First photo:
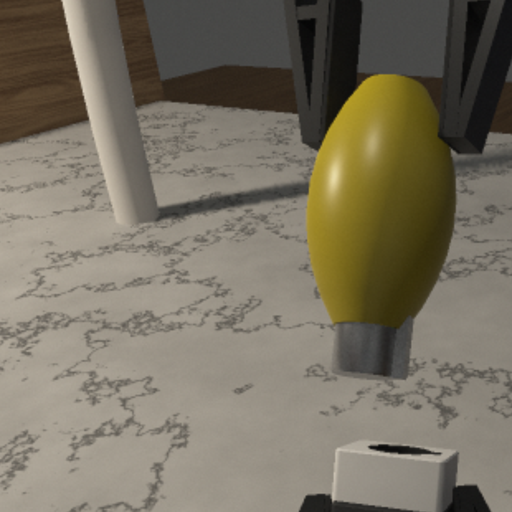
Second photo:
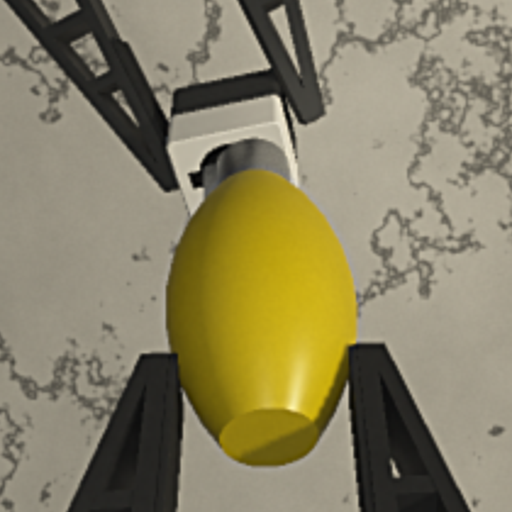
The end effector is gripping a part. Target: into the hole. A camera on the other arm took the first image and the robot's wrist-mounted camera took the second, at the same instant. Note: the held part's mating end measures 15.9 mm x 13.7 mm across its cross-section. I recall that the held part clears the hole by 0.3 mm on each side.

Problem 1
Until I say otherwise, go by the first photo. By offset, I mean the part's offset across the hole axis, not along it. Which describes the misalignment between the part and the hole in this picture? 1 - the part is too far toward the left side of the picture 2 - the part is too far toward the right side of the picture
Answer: 1
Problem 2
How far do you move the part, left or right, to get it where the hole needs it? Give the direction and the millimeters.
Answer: 9 mm right
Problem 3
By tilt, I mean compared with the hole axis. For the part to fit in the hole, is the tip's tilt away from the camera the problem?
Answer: No
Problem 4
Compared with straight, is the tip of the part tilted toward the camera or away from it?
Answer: The tip is tilted 7.5° toward the camera.
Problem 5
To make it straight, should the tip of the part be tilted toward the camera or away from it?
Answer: The tip should be tilted 7.5° away from the camera.
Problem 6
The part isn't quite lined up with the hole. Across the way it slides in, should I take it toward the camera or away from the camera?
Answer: away
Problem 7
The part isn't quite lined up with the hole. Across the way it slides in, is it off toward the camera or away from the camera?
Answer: toward
